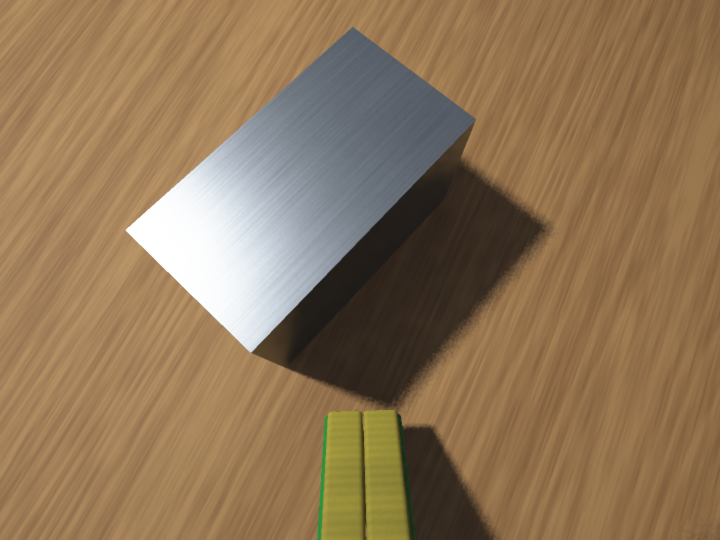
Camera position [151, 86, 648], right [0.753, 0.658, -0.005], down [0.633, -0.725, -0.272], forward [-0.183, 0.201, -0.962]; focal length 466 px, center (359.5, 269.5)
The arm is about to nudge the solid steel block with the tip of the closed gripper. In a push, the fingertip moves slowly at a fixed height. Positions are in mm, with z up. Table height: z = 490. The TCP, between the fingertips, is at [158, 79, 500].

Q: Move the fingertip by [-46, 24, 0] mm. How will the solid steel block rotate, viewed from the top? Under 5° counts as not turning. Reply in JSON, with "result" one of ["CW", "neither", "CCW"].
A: {"result": "CW"}

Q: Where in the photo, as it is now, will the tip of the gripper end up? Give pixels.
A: [306, 278]

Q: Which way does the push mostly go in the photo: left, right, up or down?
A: up

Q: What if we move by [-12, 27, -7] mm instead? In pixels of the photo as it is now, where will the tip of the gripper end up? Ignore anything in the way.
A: [388, 342]

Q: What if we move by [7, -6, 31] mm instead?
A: [368, 486]
